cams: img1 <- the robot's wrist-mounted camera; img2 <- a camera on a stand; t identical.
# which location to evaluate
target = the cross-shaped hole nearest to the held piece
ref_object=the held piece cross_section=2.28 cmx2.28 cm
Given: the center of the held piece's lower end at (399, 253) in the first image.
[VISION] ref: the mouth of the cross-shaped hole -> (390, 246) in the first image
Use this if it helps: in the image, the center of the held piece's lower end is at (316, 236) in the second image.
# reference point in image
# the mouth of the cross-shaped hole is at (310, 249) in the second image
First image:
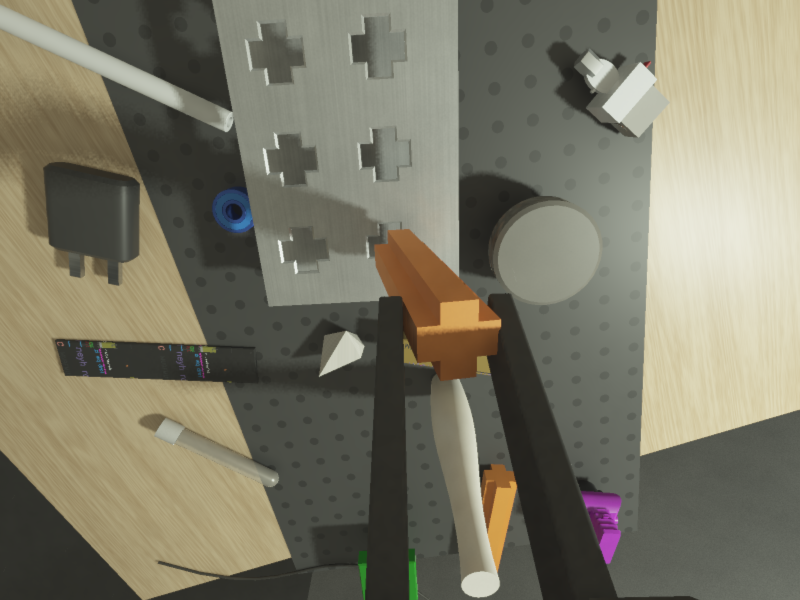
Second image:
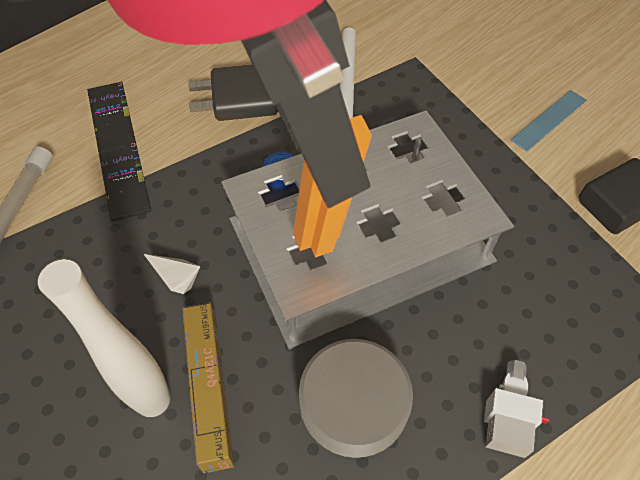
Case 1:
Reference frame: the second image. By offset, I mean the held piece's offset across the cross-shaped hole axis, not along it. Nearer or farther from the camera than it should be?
nearer

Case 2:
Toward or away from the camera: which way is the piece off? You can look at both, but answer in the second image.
Toward the camera

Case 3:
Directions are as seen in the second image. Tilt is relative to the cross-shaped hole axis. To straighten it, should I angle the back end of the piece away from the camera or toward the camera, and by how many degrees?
Away from the camera, 8 degrees

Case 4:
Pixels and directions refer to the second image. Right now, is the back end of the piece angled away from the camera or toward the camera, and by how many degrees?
Toward the camera, 8 degrees

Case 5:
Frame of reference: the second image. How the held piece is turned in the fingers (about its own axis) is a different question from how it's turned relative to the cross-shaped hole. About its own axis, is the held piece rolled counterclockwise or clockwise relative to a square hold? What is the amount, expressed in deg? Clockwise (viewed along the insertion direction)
0°

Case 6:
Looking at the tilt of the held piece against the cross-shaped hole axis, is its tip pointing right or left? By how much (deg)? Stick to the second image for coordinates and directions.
left, 6°

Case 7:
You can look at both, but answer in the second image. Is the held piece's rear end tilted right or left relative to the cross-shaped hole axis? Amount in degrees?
right, 6°
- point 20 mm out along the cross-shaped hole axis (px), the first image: (390, 257)
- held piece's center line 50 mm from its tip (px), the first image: (421, 286)
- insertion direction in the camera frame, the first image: [0.00, -0.39, 0.92]
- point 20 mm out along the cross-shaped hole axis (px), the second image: (310, 230)
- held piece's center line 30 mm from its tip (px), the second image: (322, 210)
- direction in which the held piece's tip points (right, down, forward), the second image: [-0.11, 0.41, 0.90]
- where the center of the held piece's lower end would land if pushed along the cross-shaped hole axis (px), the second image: (316, 254)
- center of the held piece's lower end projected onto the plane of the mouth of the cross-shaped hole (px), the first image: (399, 242)

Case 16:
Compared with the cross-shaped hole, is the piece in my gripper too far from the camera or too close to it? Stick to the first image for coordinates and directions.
It's too close to the camera.

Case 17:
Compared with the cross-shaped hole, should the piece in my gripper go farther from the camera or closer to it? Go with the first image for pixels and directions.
It should go farther from the camera.

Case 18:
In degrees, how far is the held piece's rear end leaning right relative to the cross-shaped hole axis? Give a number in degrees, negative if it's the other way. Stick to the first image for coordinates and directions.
+9
